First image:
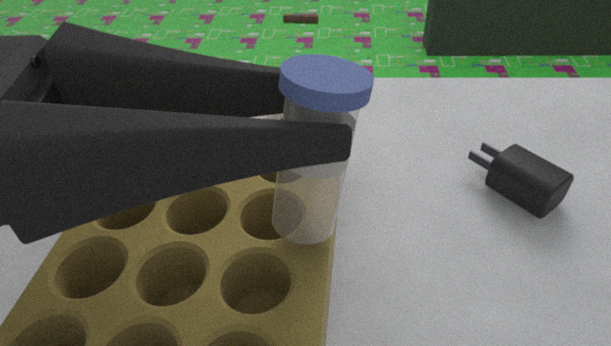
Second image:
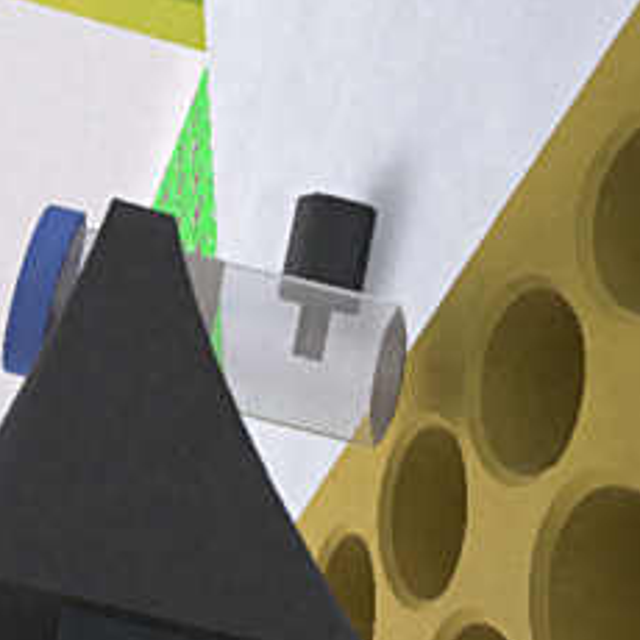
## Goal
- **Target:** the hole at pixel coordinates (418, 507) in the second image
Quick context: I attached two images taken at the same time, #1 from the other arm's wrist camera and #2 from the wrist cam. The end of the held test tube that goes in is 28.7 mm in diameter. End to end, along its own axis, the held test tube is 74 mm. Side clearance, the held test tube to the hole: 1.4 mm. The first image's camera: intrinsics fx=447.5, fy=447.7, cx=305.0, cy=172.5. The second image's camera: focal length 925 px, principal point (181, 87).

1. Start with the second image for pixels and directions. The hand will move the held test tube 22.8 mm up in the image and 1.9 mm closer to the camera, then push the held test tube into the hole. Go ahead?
No. That move goes the wrong way. Tilt the held test tube's rear end 12.0° closer to the camera, pivoting on its leading end. Move the held test tube 22.8 mm down in the image and 1.9 mm closer to the camera. Then guide it straight in.
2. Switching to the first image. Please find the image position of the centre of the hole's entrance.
(270, 212)
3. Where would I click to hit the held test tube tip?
(302, 223)
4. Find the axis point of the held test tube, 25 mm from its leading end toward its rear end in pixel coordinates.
(309, 180)
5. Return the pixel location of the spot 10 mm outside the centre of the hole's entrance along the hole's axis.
(268, 199)
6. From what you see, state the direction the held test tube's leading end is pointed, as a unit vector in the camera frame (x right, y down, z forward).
[-0.12, 0.81, 0.58]
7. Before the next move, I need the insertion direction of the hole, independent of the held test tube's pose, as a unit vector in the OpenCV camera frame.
[0.04, 0.73, 0.68]
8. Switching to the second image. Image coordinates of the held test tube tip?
(387, 375)
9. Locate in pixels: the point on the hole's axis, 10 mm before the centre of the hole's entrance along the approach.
(371, 496)
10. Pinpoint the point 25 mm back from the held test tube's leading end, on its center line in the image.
(265, 344)
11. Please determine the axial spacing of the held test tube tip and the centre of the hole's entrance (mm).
9.3
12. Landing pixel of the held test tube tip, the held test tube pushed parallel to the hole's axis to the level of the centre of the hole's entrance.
(429, 385)
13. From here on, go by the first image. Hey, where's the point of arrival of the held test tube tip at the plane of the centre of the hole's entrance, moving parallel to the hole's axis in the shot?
(303, 236)
